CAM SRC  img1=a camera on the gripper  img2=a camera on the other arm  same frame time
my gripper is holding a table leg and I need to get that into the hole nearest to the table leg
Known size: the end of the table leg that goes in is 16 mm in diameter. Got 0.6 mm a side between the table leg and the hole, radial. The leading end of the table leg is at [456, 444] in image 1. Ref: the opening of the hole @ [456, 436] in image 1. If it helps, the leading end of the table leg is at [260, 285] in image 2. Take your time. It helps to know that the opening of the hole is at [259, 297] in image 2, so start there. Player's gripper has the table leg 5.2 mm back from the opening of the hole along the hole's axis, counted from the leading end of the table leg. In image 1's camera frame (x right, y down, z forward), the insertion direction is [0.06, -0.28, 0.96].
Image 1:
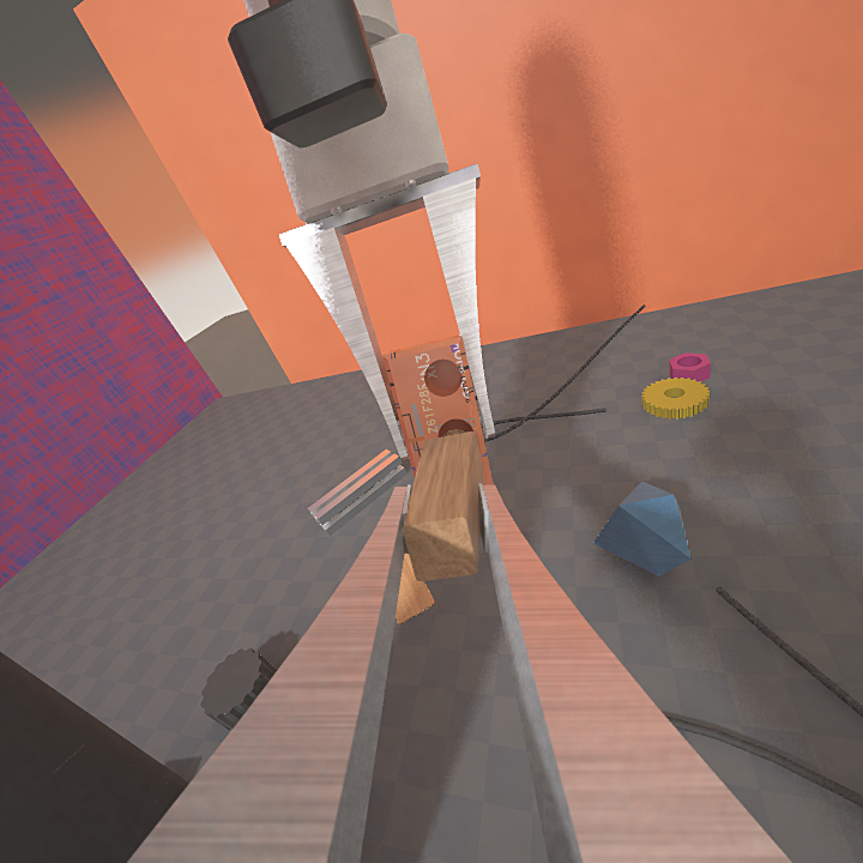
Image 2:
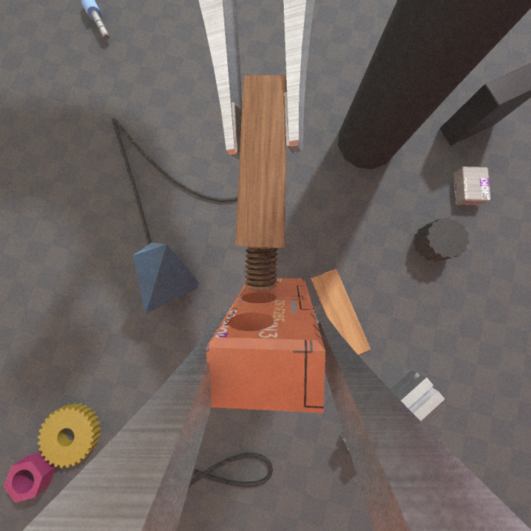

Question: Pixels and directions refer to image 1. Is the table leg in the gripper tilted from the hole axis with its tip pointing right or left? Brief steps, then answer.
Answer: Tip at [456, 444]
50 mm back along its center line: [449, 489]
If it were straight, that would be at [455, 488]
The difference has a component of 6.1 px left
At about 2.86 px/mm, that's 6.1 / 2.86 = 2.1 mm
Its rear end leans asin(2.1 / 50) = 2° that way, so its tip points right
Final answer: right
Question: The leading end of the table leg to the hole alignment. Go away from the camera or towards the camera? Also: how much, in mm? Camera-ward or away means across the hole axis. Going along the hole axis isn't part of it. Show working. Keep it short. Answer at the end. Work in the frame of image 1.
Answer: Image 1: tip at [456, 444], hole at [456, 436]
Image 2: tip at [260, 285], hole at [259, 297]
Let g be the gap along the axis, d the offset away from image 1's camera, and s the offset to the right in image 1
s ≈ 0.1 mm
In image 1 it looks 4.0 mm out along the axis: 0.29 g + 0.96 d = 4.0
In image 2 it looks 5.7 mm out along the axis: 0.95 g + 0.29 d + 0.1 s = 5.7
Solving: g = 5.2 mm, d = 2.6 mm
Final answer: 2.6 mm towards
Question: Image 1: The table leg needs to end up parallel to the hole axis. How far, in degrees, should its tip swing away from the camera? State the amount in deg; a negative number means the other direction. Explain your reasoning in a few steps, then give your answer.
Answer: If it were straight, the table leg would be seen about 18° from end-on
It's seen about 19° from end-on
Its rear end leans 19 - 18 = 1° away from the camera, so its tip points towards the camera
Final answer: +1
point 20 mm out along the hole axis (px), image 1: [456, 449]
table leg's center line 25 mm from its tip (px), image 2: [262, 234]
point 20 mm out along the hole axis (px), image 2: [258, 256]
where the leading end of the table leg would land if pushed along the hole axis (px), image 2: [260, 295]
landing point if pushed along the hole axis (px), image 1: [456, 441]
